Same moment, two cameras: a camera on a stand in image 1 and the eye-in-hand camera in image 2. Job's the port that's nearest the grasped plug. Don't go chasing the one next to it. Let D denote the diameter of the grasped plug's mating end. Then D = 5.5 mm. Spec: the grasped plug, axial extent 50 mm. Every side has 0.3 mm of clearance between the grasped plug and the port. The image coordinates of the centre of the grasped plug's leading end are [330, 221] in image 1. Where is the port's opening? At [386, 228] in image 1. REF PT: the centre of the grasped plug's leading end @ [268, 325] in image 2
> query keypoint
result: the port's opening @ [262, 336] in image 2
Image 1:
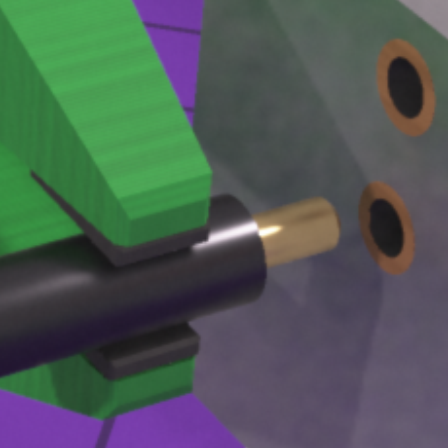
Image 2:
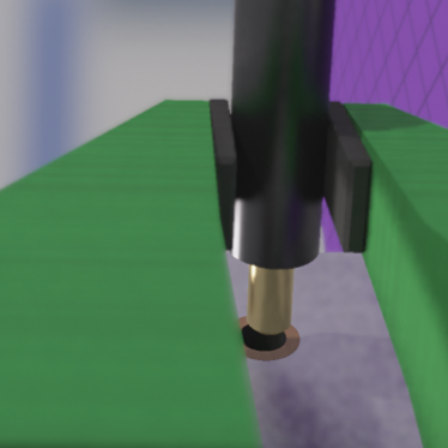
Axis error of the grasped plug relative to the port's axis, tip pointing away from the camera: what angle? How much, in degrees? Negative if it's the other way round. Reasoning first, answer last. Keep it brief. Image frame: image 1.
If it were straight, the grasped plug would be seen about 59° from end-on
It's seen about 60° from end-on
Its rear end leans 60 - 59 = 1° away from the camera, so its tip points toward the camera
=> -1
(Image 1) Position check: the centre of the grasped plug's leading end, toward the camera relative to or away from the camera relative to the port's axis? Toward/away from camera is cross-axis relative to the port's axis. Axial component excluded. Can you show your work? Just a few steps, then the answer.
Image 1: tip at [330, 221], port at [386, 228]
Image 2: tip at [268, 325], port at [262, 336]
Let g be the gap along the axis, d the offset away from image 1's camera, and s the offset downward in image 1
s ≈ -2.2 mm
In image 1 it looks 5.1 mm out along the axis: 0.85 g + 0.53 d = 5.1
In image 2 it looks 1.3 mm out along the axis: 0.82 g - 0.39 d + 0.42 s = 1.3
Solving: g = 4.1 mm, d = 3.0 mm
=> Away
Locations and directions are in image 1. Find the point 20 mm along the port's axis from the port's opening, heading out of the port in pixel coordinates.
[216, 277]
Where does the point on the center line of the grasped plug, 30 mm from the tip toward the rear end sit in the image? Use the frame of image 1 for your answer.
[67, 297]
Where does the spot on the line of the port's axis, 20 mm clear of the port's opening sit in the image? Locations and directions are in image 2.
[267, 192]
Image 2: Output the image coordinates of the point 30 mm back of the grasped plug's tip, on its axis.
[280, 92]
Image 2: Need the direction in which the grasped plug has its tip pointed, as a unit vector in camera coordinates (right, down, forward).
[-0.02, 0.97, 0.24]
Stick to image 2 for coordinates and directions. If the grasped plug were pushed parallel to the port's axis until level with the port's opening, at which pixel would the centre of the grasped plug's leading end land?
[267, 355]
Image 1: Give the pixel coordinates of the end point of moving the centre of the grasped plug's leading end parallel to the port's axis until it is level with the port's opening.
[364, 211]
